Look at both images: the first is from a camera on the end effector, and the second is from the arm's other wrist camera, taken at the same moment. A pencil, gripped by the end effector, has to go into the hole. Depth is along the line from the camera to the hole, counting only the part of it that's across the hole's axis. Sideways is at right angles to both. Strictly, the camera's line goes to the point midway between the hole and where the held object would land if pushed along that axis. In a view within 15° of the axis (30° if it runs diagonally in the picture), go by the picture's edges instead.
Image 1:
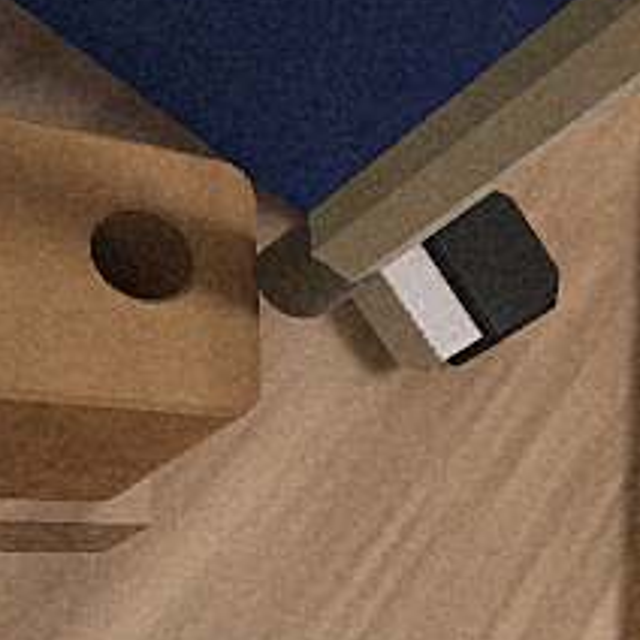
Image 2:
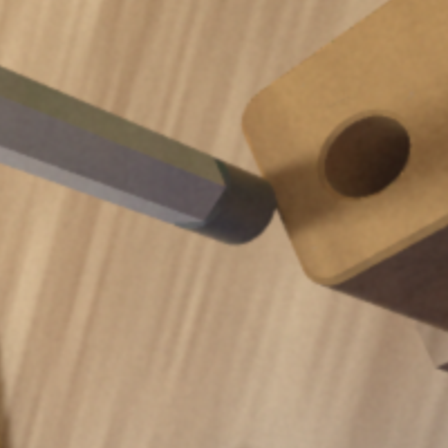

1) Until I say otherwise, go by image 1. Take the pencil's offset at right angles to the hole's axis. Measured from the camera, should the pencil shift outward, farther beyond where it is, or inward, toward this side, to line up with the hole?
Inward
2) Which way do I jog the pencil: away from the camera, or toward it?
toward
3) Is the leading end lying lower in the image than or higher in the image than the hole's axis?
lower
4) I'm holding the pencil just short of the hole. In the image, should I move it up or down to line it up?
up
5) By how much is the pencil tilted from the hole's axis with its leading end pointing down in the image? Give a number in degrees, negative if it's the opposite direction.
1
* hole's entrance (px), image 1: [145, 252]
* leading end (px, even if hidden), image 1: [292, 282]
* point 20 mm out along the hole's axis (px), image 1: [233, 176]
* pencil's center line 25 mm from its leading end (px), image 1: [413, 191]
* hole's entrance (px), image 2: [363, 155]
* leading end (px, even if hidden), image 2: [245, 211]
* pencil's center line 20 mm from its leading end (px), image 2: [152, 175]
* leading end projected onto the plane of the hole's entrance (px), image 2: [251, 213]
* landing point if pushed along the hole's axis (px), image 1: [286, 287]
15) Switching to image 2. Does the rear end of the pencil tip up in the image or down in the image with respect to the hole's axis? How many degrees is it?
1° down
